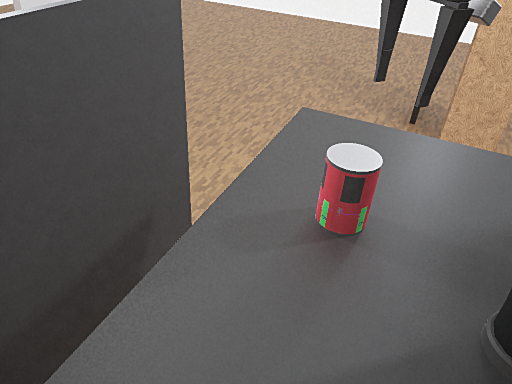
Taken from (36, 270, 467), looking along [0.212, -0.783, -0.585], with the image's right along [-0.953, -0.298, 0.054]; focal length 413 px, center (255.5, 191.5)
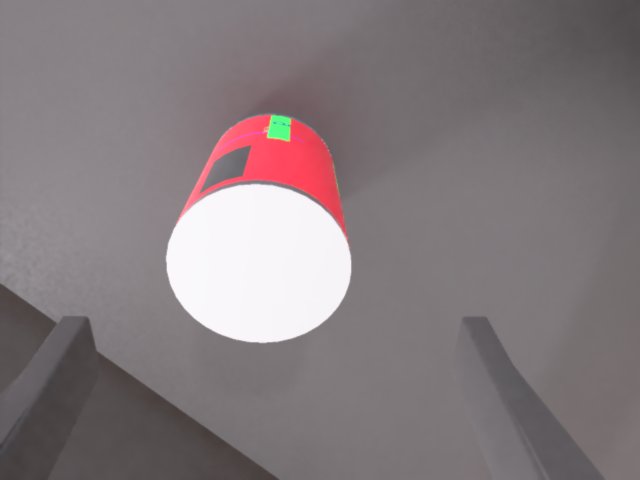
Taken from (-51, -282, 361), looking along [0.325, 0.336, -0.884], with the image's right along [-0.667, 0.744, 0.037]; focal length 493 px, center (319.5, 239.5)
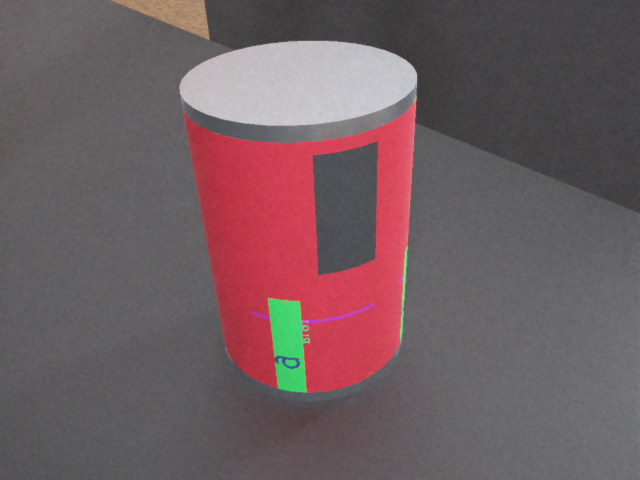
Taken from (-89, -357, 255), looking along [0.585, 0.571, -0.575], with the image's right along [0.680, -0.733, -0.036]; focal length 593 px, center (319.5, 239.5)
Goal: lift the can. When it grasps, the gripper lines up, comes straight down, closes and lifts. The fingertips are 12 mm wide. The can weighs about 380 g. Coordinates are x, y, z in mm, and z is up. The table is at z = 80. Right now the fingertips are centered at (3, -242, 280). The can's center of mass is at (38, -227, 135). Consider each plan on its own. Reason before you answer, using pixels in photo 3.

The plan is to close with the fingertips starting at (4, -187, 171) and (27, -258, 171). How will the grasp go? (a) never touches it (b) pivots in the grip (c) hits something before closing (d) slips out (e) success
Open fingertips: (147, 134) and (353, 173)
Their height above the table: 91 mm
Way in: a finger hits the can at (378, 107).
Answer: c

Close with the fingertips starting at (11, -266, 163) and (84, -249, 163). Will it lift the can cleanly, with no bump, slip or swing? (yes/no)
Open fingertips: (334, 228) and (433, 125)
Their height above the table: 83 mm
Way in: clear.
The fingers overlap it by 27 mm from their tips.
They meet a corner or a slope.
That's too steep for friction to hold.
Answer: no
